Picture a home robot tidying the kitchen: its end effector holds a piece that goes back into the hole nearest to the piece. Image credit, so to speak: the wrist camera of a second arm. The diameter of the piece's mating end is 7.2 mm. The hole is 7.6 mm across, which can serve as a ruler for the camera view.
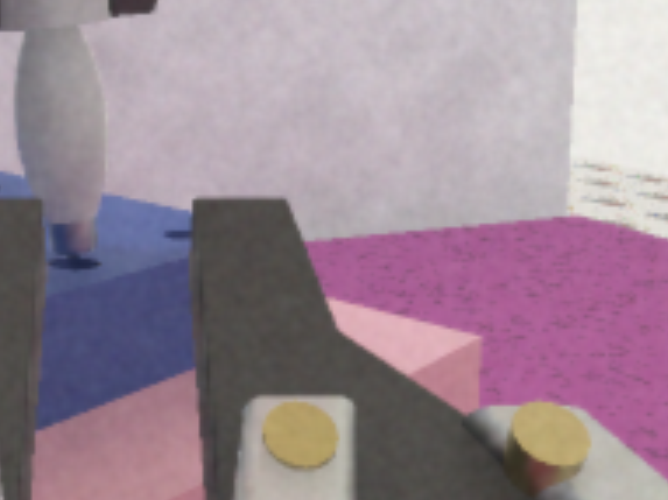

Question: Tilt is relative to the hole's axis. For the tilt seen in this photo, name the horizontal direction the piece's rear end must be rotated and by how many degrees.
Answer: Right, 7.0°

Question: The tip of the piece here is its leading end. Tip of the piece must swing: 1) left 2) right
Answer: 1

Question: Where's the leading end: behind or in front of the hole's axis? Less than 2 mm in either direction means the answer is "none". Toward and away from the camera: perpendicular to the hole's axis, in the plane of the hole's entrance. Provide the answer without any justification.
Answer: none

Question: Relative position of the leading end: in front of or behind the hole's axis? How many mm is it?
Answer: 0.0 mm
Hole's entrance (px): (74, 262)
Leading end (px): (74, 249)
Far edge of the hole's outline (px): (74, 256)
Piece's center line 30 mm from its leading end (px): (54, 50)
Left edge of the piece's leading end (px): (53, 251)
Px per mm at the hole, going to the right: 6.7
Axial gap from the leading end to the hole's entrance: 2.0 mm
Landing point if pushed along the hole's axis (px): (74, 262)
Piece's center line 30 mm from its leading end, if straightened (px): (78, 49)
